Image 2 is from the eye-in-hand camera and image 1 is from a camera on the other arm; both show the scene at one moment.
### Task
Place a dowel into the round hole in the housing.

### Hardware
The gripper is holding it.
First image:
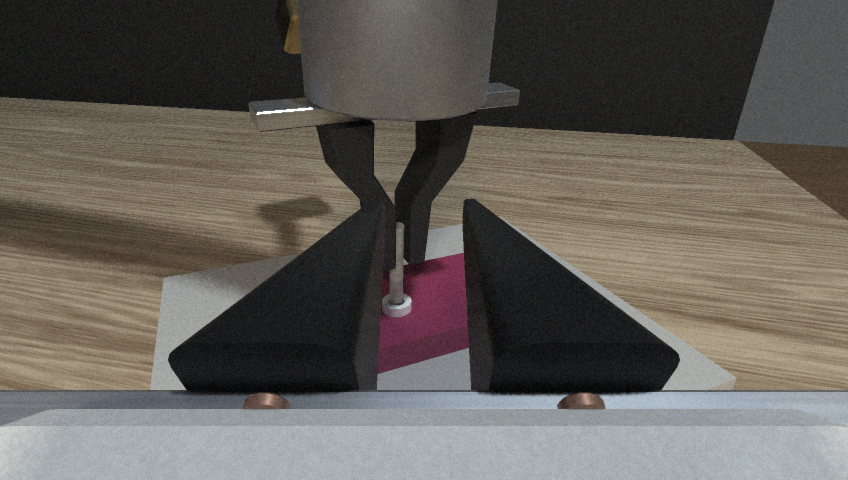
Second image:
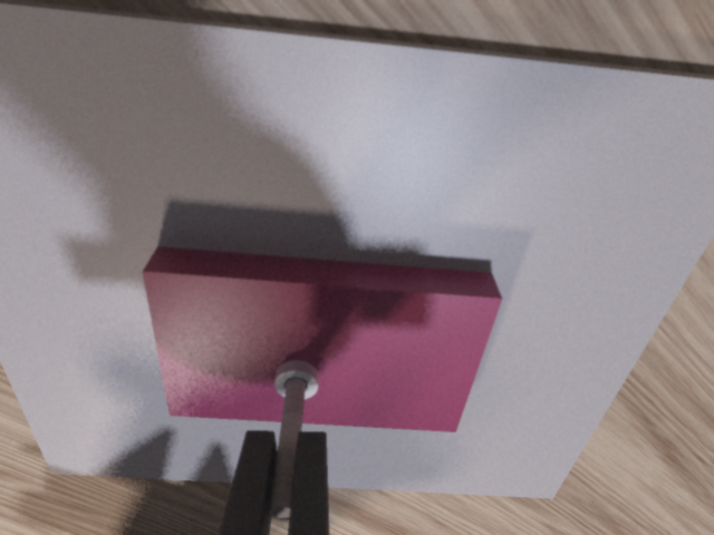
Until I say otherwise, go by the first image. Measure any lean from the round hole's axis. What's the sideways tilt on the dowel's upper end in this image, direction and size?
Right, 2°
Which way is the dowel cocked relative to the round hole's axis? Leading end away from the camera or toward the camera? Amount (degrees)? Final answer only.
away, 5°
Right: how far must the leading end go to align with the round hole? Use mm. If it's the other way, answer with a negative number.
0
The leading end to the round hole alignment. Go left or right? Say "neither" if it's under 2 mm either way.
neither
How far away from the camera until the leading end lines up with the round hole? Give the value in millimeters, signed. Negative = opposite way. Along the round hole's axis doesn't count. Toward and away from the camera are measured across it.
-1
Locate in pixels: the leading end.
(396, 299)
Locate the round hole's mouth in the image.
(396, 300)
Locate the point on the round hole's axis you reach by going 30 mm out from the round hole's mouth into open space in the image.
(395, 239)
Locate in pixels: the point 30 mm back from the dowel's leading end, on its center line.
(396, 240)
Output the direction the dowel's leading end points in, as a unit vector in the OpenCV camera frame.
[-0.04, 0.86, 0.51]
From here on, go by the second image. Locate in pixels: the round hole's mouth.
(296, 385)
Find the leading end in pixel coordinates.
(296, 385)
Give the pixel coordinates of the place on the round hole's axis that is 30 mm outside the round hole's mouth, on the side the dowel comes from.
(284, 477)
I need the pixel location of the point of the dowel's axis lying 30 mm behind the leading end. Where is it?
(284, 483)
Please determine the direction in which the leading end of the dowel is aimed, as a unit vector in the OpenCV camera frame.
[0.00, -0.65, 0.76]
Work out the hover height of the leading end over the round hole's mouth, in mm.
0 mm
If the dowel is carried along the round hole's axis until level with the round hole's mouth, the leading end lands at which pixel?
(296, 384)
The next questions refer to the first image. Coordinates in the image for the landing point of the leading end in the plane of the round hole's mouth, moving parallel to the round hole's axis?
(396, 299)
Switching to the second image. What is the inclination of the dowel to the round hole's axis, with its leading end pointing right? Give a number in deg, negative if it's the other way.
0
